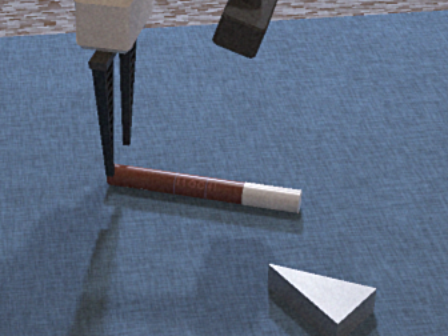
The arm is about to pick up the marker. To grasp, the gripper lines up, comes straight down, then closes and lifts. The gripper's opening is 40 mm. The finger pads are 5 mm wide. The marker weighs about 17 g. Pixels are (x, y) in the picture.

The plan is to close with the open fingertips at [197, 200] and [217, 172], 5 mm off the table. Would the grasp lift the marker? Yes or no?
Yes
